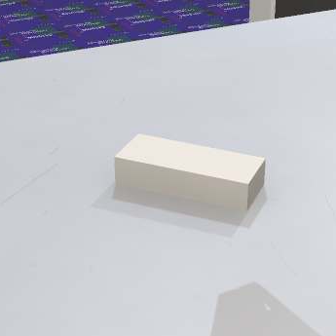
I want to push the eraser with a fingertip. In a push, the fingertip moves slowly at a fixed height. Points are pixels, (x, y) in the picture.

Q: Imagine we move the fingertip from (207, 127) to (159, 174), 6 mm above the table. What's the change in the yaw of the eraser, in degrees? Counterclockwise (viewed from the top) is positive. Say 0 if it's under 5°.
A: 48
